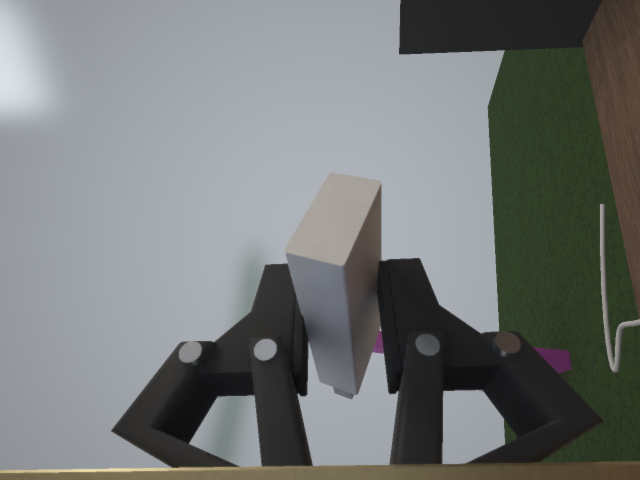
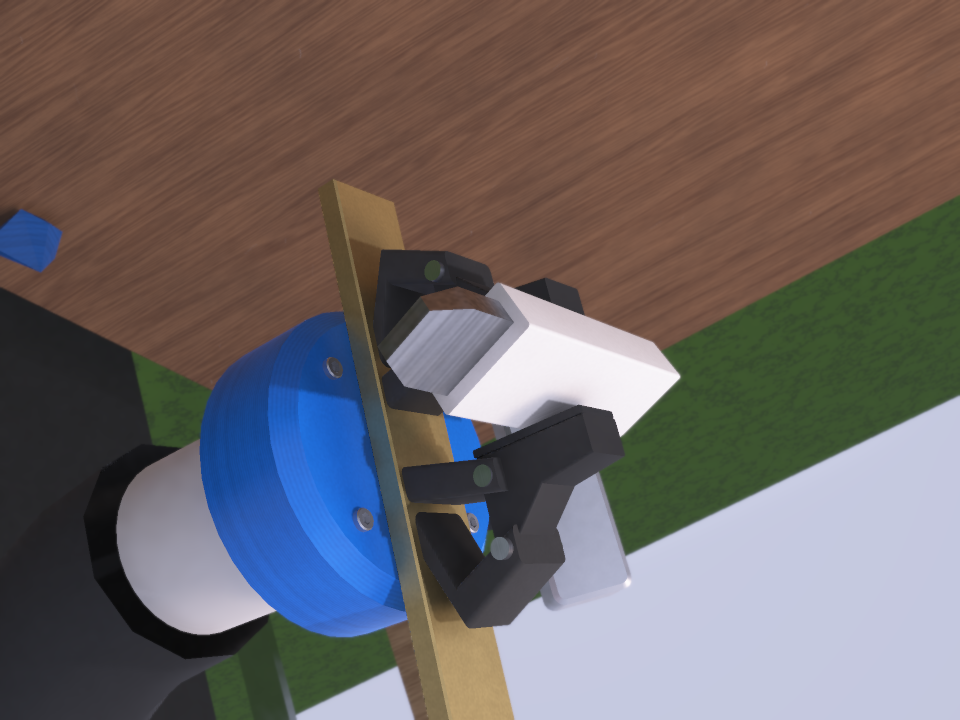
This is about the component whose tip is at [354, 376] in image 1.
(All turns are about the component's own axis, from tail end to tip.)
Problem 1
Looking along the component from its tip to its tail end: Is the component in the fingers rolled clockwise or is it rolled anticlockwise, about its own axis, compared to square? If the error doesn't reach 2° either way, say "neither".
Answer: Anticlockwise

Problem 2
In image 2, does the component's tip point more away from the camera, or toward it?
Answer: Toward

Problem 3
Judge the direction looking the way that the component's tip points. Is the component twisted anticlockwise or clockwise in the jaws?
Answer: Clockwise
